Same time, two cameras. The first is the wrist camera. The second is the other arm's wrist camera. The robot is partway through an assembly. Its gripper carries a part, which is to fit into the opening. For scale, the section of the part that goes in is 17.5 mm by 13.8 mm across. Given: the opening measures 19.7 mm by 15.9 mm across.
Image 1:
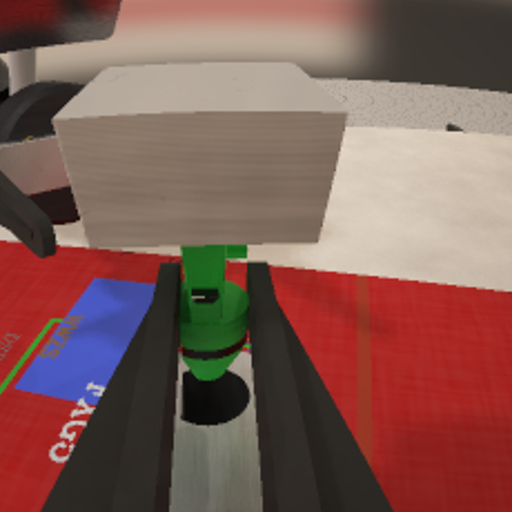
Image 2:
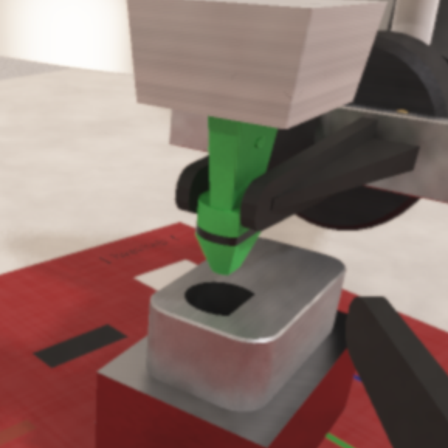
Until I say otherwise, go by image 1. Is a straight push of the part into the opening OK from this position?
Yes. It's lined up and straight, so guide it straight in.
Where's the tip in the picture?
[207, 368]
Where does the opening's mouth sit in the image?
[207, 394]
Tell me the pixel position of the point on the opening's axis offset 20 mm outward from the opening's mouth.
[206, 325]
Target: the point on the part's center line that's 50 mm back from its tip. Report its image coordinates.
[201, 147]
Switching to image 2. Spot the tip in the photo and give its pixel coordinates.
[225, 268]
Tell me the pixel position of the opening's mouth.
[221, 298]
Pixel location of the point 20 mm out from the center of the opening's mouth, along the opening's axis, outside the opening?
[231, 226]
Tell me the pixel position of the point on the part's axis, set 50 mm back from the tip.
[254, 58]
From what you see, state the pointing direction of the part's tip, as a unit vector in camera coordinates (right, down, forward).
[-0.03, 0.86, 0.51]
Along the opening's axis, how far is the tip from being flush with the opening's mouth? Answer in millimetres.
8 mm
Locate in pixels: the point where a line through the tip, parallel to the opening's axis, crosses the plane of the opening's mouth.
[222, 297]
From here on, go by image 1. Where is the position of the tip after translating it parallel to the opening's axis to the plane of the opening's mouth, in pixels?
[207, 395]
